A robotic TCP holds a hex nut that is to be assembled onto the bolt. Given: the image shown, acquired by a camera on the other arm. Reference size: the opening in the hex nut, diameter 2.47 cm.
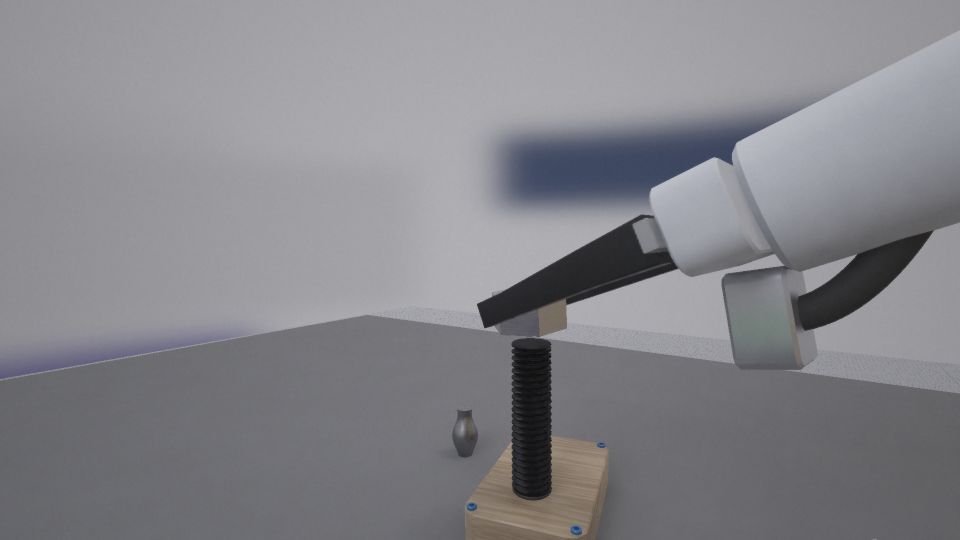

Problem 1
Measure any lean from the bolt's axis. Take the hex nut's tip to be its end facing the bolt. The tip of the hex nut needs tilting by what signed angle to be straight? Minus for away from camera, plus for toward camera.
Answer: +4°
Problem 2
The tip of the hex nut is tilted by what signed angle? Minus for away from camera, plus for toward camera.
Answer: -4°
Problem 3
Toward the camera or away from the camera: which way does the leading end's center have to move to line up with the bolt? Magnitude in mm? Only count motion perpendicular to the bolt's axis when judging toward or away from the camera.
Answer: Hard to tell from this view: somewhere between 7.0 mm toward and 5.0 mm away. A closer look or another angle would help.
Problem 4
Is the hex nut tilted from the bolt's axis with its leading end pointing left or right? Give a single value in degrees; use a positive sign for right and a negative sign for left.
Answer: 2
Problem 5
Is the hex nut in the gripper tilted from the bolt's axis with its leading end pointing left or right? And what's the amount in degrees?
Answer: Right, 2°
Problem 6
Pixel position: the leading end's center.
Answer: (529, 327)
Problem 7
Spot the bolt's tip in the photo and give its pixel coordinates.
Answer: (531, 342)
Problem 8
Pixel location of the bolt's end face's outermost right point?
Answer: (550, 342)
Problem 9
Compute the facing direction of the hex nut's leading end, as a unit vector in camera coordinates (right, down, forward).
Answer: [0.06, 0.99, 0.13]
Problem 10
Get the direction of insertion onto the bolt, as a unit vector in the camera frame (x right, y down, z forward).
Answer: [0.01, 1.00, 0.07]
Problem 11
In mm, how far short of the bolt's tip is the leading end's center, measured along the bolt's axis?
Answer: 8.6 mm
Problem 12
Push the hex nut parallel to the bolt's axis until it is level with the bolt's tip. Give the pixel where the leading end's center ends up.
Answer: (529, 341)
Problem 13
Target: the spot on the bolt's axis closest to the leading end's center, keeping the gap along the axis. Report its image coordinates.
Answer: (531, 327)
